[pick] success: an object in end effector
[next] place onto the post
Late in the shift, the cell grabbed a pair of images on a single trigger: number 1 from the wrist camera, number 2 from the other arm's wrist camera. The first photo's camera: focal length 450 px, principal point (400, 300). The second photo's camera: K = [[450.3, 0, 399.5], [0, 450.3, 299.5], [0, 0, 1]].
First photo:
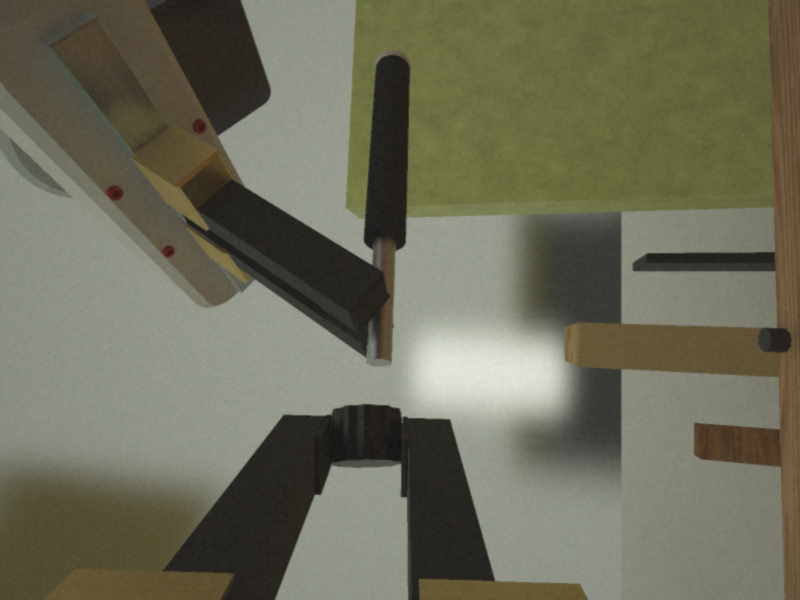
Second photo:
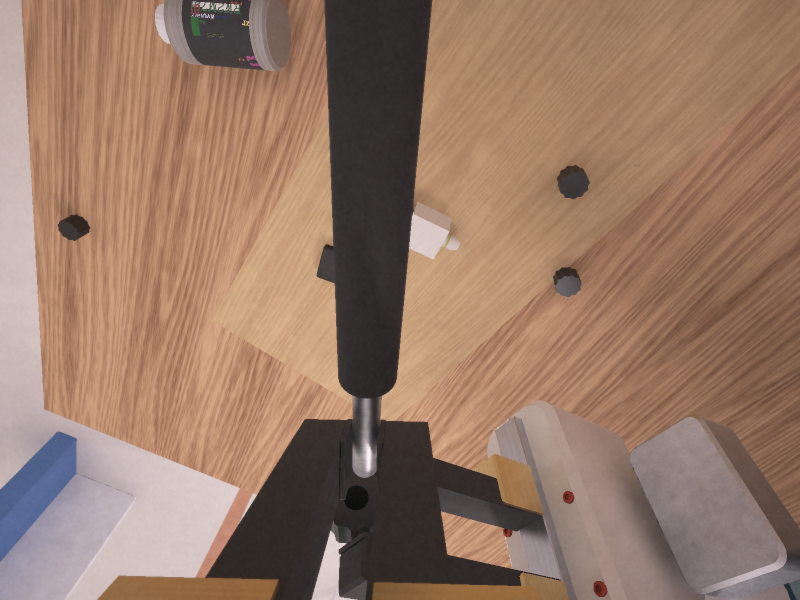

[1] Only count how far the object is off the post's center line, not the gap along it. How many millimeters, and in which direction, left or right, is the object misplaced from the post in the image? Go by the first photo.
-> 2.8 mm, left

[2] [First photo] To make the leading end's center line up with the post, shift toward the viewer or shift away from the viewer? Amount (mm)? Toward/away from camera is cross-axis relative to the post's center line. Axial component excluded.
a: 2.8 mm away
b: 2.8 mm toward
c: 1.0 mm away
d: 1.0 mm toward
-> b

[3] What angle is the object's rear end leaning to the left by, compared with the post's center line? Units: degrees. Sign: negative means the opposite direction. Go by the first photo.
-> -3

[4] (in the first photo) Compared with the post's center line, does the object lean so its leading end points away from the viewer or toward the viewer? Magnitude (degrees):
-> 1 degree away
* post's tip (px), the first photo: (379, 362)
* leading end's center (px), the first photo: (366, 411)
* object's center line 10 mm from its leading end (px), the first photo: (366, 448)
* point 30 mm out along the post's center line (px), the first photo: (373, 471)
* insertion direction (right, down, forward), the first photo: [0.03, -0.90, 0.43]
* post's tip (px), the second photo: (365, 466)
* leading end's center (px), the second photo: (356, 497)
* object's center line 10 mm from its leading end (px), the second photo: (356, 510)
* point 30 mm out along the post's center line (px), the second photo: (363, 511)
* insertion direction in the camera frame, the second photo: [0.06, -0.76, -0.65]
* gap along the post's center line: 13.9 mm
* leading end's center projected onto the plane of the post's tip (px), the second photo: (356, 475)
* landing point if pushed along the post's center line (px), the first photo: (369, 365)

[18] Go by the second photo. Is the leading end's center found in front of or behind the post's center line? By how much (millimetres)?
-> 3.0 mm in front

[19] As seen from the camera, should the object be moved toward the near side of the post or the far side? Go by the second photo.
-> far
